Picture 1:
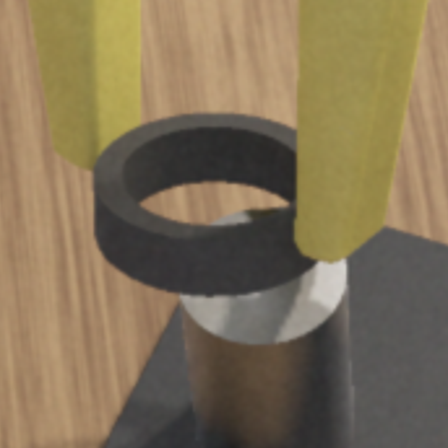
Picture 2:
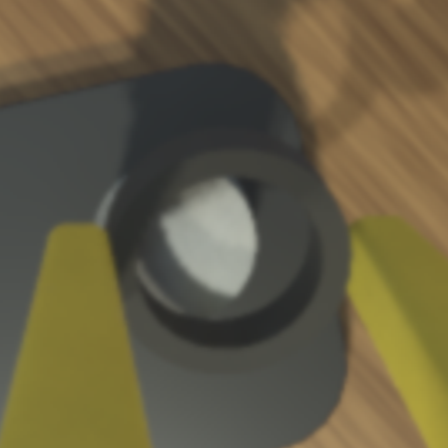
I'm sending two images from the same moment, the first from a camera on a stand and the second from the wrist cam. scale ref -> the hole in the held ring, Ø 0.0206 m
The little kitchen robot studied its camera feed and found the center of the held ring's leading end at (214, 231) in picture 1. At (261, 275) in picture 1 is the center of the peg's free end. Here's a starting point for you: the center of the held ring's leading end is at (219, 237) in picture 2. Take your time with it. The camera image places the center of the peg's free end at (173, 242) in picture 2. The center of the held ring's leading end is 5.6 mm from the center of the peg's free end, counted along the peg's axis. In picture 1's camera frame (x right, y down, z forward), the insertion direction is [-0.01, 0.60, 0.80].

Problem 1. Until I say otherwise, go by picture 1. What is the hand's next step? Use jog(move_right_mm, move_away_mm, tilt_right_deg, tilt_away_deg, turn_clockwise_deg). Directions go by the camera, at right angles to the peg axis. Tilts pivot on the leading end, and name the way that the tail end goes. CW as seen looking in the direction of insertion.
jog(4.9, -2.7, -5, -20, 0)
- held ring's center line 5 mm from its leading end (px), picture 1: (214, 194)
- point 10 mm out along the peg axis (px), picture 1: (257, 223)
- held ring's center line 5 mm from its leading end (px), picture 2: (226, 255)
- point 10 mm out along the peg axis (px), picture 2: (170, 249)
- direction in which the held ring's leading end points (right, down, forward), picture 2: [0.00, -0.34, 0.94]
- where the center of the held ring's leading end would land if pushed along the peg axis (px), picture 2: (219, 233)
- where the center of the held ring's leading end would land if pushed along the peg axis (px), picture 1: (217, 260)
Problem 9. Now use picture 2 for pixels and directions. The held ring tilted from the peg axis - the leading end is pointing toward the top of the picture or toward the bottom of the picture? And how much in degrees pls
up, 18.2°
